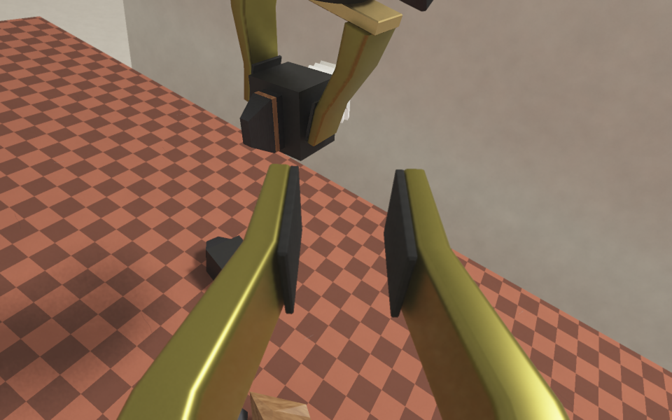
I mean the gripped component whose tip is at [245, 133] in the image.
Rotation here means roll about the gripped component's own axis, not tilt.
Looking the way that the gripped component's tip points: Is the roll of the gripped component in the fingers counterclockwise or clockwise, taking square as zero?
Clockwise

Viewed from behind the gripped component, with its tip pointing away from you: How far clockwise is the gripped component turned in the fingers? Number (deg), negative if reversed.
14

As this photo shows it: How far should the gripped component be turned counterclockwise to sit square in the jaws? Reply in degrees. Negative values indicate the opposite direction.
-14
